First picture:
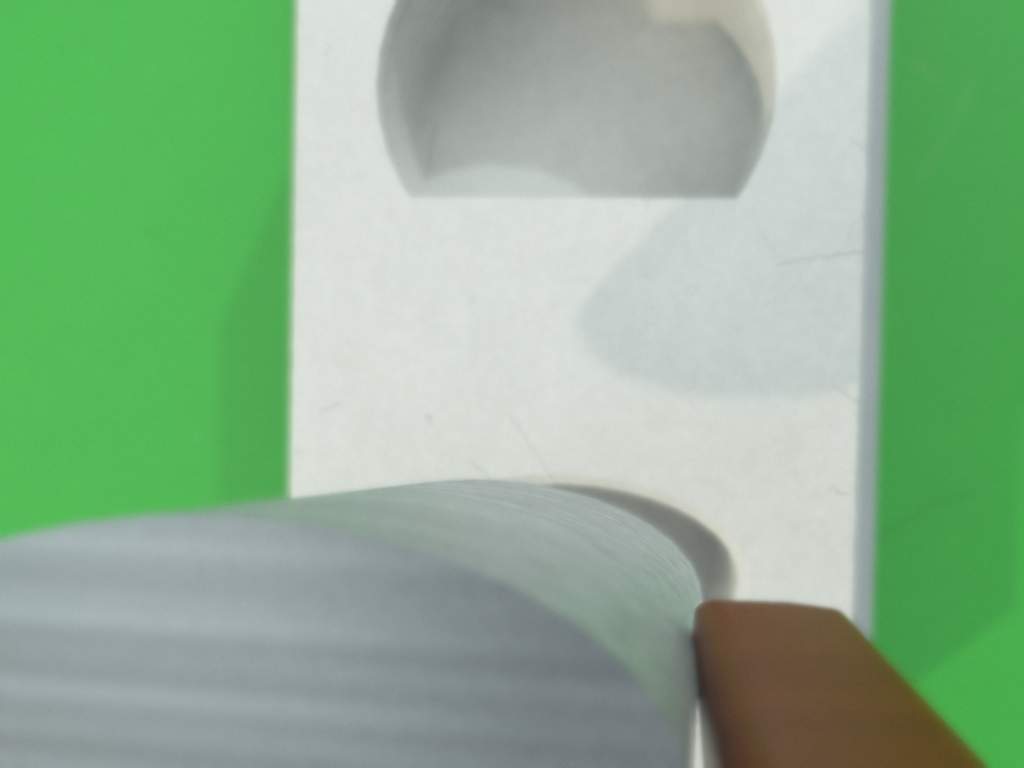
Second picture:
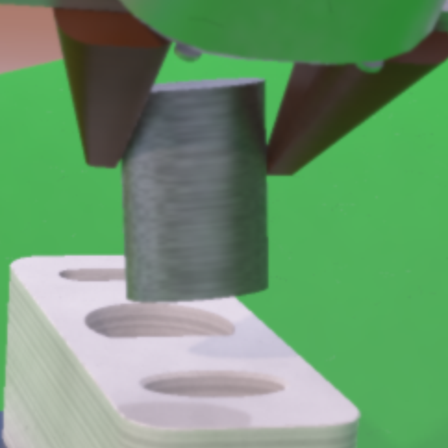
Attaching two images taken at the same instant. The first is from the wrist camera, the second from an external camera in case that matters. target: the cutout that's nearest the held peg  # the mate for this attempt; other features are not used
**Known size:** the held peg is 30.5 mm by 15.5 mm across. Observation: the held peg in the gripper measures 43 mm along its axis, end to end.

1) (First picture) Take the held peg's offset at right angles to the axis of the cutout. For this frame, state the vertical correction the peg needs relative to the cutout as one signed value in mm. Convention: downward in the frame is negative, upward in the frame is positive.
-3 mm
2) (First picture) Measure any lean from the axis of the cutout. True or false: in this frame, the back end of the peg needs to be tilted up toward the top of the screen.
False
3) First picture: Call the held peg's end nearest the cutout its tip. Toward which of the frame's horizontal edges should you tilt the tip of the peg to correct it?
Toward the top edge
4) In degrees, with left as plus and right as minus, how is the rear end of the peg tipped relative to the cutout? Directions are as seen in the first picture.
+5°
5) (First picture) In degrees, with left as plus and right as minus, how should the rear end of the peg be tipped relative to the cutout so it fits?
-5°
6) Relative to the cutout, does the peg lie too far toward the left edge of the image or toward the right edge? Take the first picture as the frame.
It lies too far toward the left edge.
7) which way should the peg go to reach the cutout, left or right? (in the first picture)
right
